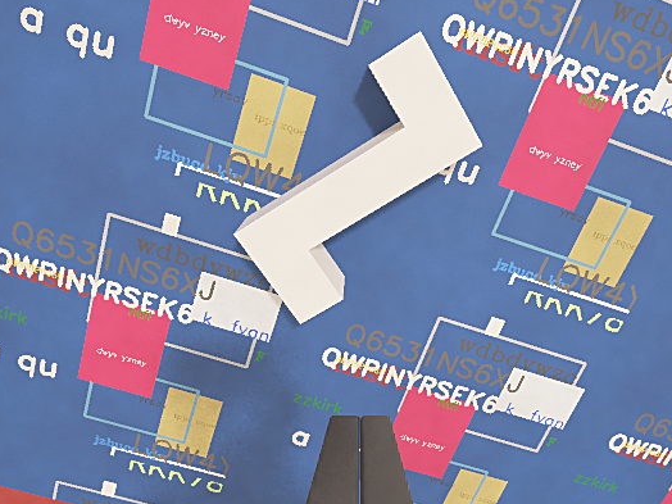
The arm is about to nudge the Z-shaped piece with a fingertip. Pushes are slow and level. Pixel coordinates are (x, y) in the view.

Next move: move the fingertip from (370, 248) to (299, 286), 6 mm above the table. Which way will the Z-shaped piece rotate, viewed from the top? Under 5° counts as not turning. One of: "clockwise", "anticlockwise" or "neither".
clockwise
